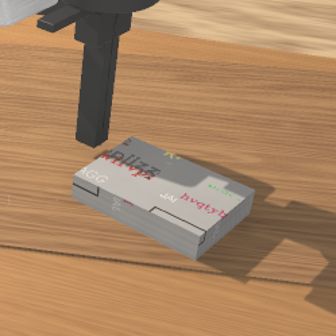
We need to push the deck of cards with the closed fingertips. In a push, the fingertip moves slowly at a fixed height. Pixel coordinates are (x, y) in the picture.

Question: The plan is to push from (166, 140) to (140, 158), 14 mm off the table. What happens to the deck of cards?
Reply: It slides, and turns counterclockwise by about 15° (seen from above).
